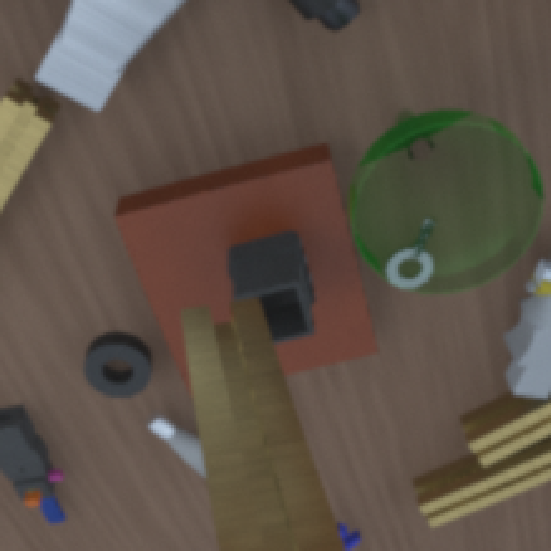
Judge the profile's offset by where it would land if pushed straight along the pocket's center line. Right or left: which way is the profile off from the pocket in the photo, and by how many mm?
Left, 15.7 mm
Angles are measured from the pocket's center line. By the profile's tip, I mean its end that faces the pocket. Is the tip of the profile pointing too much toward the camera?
No
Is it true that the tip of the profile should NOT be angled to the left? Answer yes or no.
yes
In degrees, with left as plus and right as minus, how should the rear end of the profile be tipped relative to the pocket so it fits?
+7°
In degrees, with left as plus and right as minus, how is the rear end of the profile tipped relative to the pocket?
-7°
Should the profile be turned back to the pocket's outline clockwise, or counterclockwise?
counterclockwise
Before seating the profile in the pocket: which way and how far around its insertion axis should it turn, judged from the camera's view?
counterclockwise 10°
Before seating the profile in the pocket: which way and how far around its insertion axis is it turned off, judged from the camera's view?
clockwise 10°
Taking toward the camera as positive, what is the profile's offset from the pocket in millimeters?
45.7 mm
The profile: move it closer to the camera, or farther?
Farther
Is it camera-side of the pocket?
Yes.
